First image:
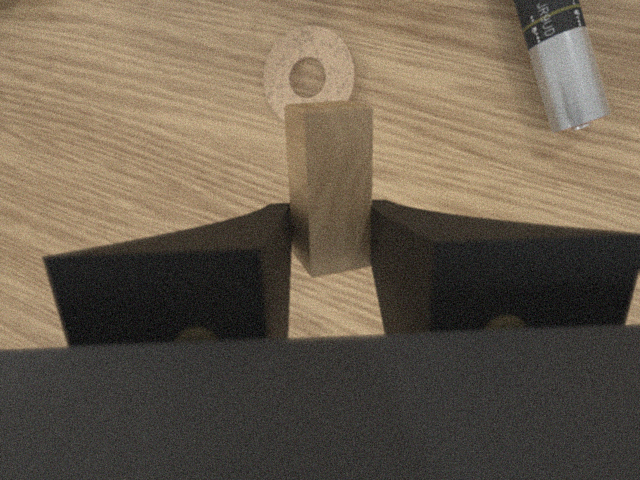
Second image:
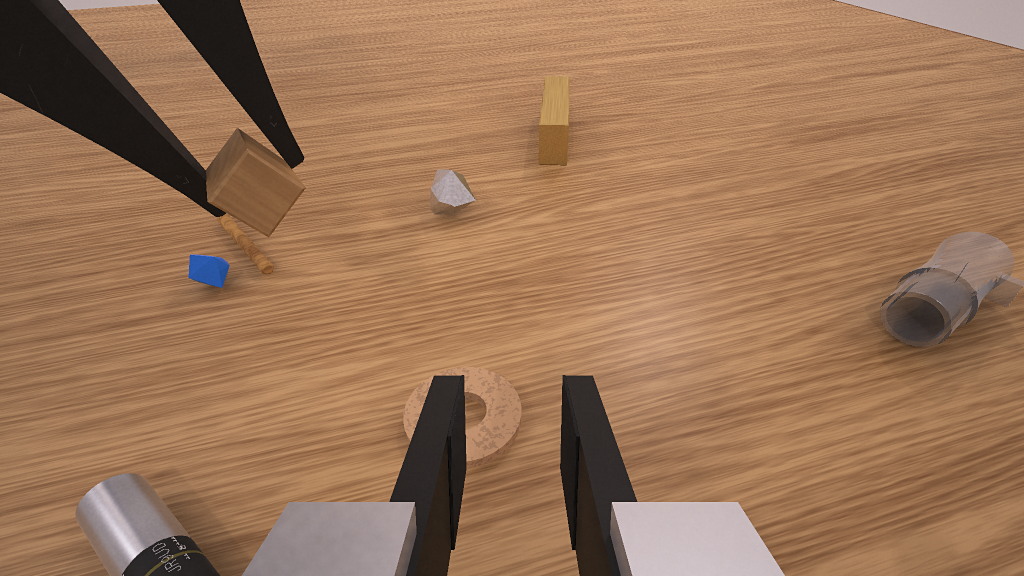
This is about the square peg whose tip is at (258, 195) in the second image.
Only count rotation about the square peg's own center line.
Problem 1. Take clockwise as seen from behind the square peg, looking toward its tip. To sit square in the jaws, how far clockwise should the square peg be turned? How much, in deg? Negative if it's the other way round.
-18
